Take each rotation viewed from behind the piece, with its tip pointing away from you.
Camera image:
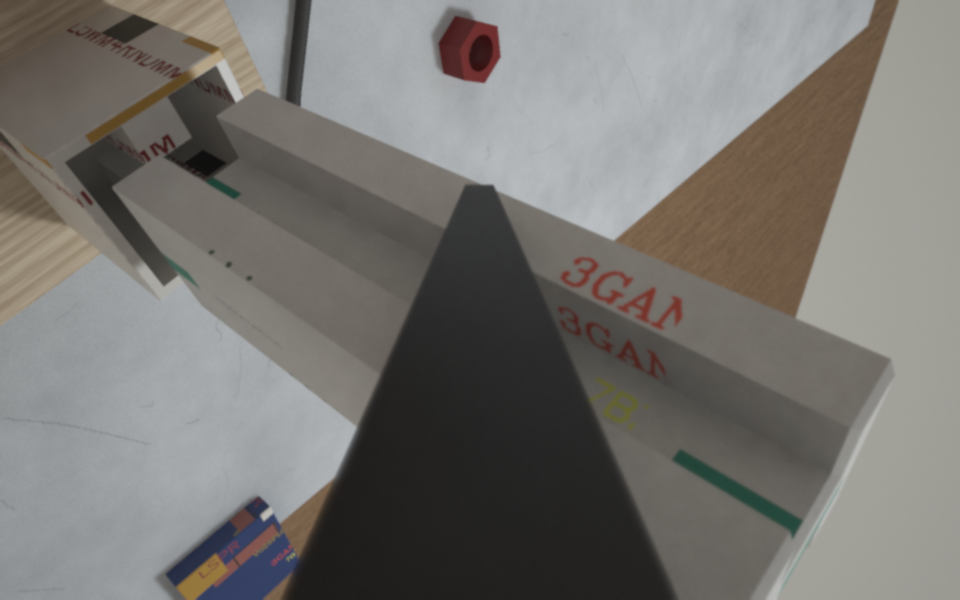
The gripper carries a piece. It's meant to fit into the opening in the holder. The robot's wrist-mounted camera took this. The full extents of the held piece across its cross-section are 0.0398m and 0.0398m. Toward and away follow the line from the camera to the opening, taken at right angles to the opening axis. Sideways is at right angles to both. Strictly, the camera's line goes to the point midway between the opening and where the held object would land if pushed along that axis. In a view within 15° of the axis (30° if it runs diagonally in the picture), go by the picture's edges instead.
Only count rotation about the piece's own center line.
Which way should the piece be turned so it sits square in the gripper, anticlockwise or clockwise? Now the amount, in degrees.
clockwise, 15.8°
